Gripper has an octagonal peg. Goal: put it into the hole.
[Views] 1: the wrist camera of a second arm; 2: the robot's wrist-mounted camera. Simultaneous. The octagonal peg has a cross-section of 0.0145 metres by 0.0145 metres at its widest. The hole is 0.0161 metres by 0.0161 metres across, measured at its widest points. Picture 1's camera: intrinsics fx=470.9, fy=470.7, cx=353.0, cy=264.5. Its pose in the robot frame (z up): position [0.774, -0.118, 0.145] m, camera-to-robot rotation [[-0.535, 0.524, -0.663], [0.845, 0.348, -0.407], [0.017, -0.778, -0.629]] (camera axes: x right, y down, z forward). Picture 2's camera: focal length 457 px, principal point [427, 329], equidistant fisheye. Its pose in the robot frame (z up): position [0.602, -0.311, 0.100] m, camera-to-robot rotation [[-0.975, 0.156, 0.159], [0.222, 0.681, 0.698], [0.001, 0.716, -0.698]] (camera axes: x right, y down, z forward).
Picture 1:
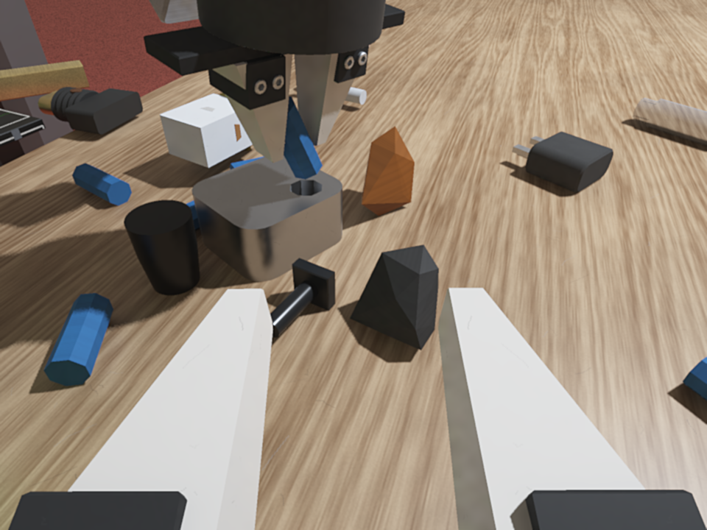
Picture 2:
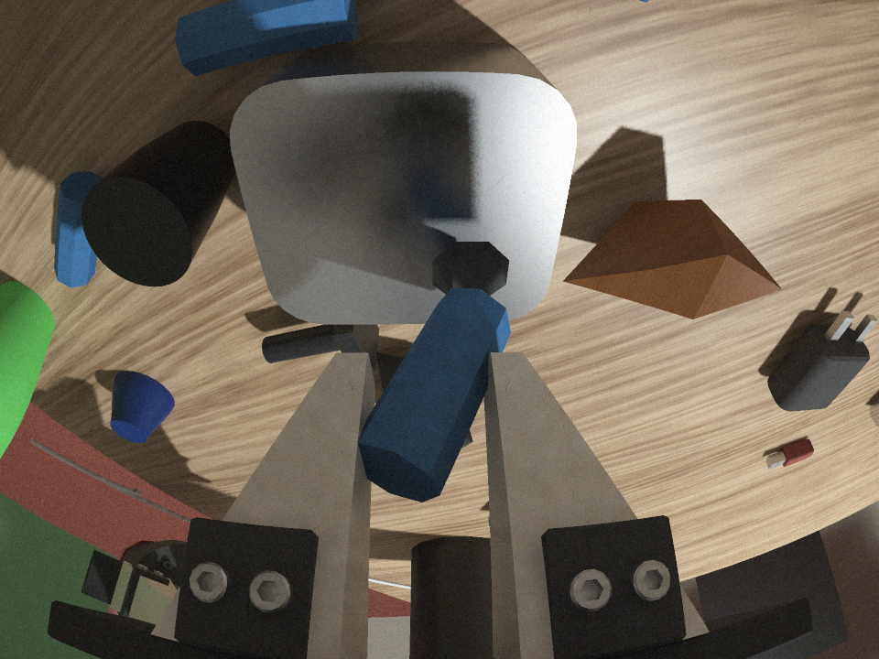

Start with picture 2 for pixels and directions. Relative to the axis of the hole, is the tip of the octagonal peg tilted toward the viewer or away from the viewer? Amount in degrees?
4 degrees away
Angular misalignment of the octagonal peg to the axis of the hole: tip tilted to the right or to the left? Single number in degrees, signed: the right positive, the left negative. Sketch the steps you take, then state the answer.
Tip at [473, 318]
30 mm back along its center line: [410, 439]
If it were straight, that would be at [486, 453]
The difference has a component of 74.7 px to the left
At about 6.4 px/mm, that's 74.7 / 6.4 = 11.7 mm
Its back end leans asin(11.7 / 30) = 23° that way, so its tip points to the right
So: 23
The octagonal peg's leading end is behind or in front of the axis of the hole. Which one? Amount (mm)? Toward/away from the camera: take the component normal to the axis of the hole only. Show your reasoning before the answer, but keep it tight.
Picture 2: tip at [473, 318], hole at [470, 272]
Picture 1: tip at [307, 167], hole at [306, 187]
Let g be the gap along the axis, d the offset away from picture 2's camera, and s the offset to the right in picture 2
s ≈ -0.4 mm
In picture 2 it looks 9.0 mm out along the axis: 0.63 g + 0.78 d = 9.0
In picture 1 it looks 9.5 mm out along the axis: 0.87 g - 0.33 d + 0.36 s = 9.5
Solving: g = 11.8 mm, d = 2.0 mm
So: 2.0 mm behind
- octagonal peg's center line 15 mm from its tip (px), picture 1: [296, 145]
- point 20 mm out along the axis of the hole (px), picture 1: [304, 151]
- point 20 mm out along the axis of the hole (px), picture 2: [478, 341]
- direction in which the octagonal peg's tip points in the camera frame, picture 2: [0.39, -0.65, 0.65]
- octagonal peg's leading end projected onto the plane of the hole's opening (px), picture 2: [469, 279]
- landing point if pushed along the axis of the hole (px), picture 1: [308, 189]
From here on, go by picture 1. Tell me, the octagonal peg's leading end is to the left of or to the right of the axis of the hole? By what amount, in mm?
1.2 mm right
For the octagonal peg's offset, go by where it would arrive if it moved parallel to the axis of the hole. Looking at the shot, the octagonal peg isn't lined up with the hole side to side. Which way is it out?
Right
